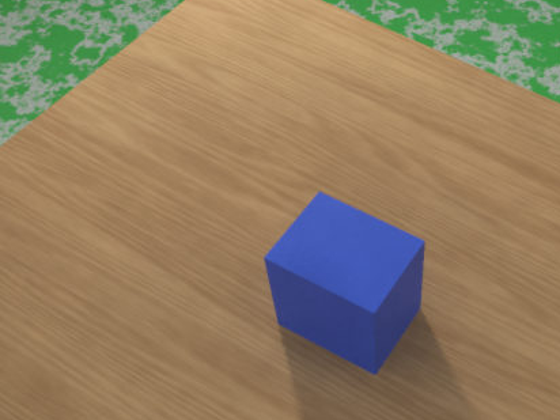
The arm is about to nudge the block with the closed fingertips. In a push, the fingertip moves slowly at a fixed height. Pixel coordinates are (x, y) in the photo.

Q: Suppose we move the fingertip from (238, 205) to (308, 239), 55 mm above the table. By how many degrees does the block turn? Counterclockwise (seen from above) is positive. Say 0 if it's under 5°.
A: 0
